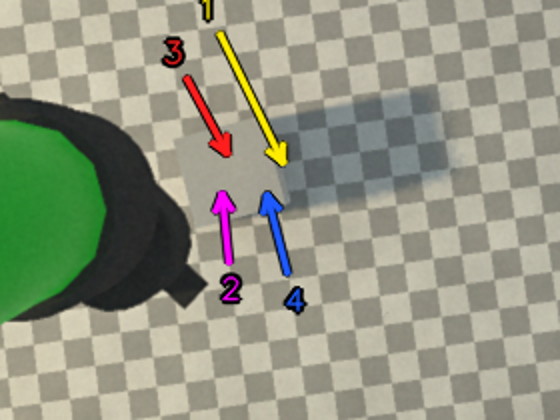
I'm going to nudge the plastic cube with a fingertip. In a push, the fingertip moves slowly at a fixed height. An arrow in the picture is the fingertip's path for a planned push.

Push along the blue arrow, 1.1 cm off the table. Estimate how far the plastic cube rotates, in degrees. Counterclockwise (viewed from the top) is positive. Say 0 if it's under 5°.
18
